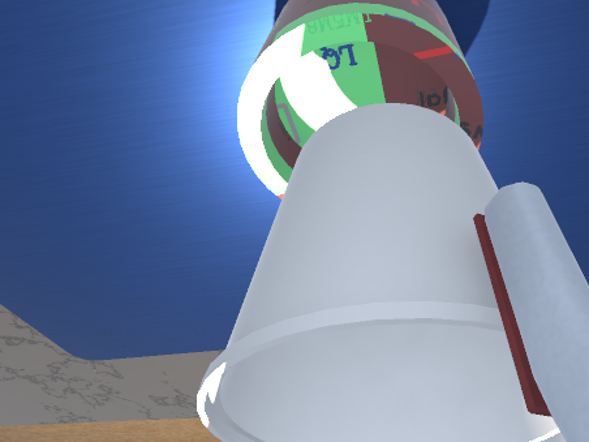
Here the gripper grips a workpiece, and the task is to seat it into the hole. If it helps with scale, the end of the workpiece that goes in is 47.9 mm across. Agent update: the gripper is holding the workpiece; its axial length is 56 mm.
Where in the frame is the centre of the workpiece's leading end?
(387, 186)
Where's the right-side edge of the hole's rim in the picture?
(459, 138)
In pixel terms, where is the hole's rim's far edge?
(363, 210)
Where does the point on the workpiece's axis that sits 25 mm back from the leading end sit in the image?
(392, 264)
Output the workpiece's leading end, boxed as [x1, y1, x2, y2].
[294, 102, 481, 248]
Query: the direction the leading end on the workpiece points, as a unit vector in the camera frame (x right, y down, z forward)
[0.00, -0.65, 0.76]
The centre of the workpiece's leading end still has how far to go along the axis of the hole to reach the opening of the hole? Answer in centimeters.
1.79 cm
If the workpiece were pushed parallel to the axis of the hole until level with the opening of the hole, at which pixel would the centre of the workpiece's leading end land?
(385, 147)
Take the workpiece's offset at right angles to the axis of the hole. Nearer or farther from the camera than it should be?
farther
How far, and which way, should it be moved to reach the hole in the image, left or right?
7.2 mm left
